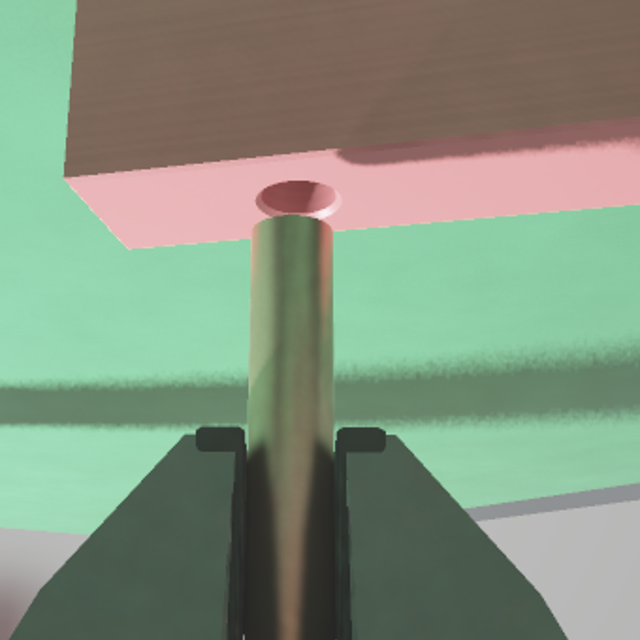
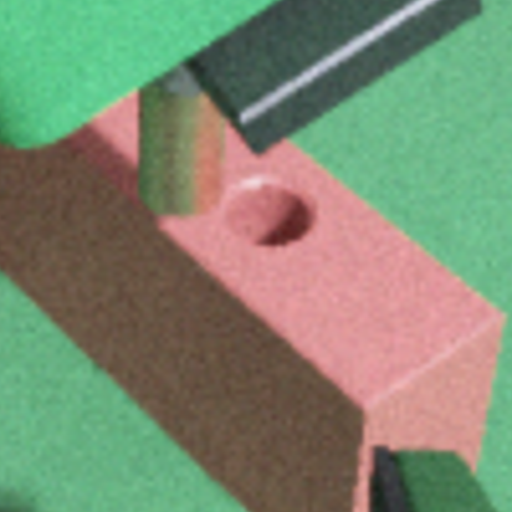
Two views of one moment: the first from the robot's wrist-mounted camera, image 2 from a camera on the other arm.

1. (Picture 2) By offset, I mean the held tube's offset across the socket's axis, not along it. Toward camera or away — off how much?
8.2 mm toward the camera.
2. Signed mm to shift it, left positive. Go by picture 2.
-11.8 mm
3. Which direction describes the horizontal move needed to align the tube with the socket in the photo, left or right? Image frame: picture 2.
Right
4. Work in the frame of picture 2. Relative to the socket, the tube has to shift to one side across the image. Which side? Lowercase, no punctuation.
right
